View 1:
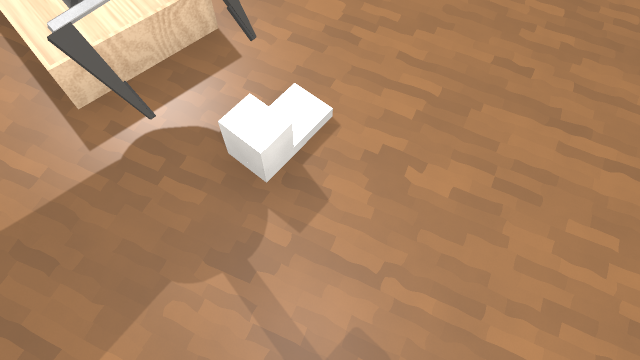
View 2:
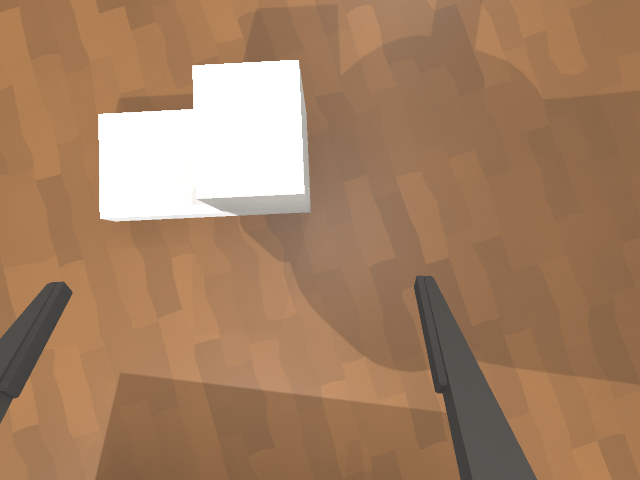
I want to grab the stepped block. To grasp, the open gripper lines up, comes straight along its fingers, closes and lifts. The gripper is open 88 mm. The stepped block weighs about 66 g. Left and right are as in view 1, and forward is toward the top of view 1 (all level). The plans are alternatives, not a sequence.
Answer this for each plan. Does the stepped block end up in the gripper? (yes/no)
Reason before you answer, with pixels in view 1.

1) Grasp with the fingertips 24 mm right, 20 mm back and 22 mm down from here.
Open fingertips: (197, 159) and (286, 82)
Their height above the table: 34 mm
Way in: clear.
The fingers overlap it by 11 mm from their tips.
Width at the pads: 31 mm
Once gripped, the pads press on it head-on.
Weight: about 66 g
Center of mass: (268, 132)
The pads can hold that.
Answer: yes

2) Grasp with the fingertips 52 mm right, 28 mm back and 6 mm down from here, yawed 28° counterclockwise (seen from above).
Open fingertips: (263, 172) and (297, 66)
Their height above the table: 50 mm
Way in: clear.
Between the pads: nothing. They close 7 mm to the side of it.
Answer: no
